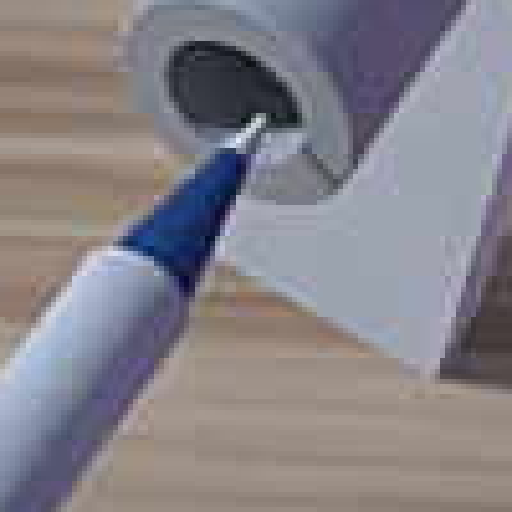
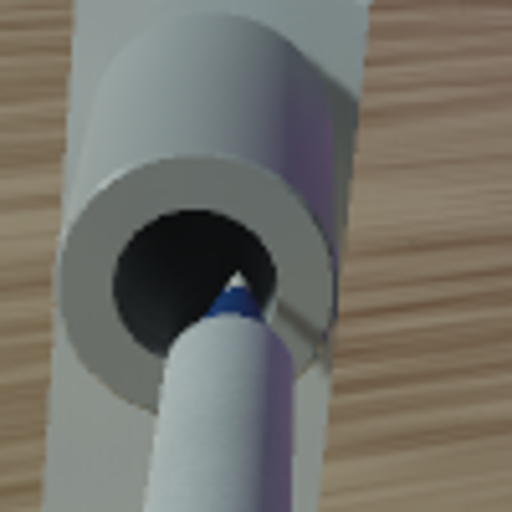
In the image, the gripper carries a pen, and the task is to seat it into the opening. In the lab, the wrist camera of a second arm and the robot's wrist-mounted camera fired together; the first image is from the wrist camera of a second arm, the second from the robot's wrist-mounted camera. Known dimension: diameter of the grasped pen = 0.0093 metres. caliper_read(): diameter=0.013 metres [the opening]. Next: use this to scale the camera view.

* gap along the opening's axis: 1.2 mm
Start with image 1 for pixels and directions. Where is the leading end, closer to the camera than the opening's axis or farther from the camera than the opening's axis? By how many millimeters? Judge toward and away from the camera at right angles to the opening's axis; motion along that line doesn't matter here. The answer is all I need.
closer, 2.2 mm
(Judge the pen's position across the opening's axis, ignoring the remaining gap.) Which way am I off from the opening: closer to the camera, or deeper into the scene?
Closer to the camera.
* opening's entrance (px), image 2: [195, 288]
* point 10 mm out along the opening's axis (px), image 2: [191, 331]
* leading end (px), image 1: [264, 119]
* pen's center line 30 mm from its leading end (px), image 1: [83, 367]
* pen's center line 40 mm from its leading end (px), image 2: [221, 476]
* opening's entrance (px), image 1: [233, 102]
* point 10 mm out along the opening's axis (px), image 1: [177, 179]
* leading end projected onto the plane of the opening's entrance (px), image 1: [271, 110]
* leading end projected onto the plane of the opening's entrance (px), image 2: [239, 275]
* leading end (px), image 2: [238, 280]
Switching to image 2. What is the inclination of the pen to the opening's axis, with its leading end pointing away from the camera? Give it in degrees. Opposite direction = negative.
0
